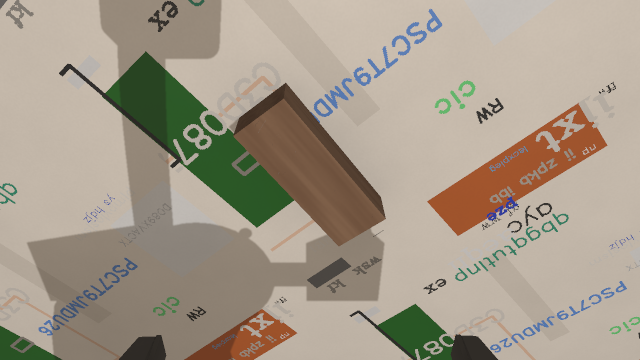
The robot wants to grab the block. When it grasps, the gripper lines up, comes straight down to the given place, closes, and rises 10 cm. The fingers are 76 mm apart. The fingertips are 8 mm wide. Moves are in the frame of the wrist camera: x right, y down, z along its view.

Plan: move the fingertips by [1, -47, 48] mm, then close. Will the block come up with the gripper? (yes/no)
yes
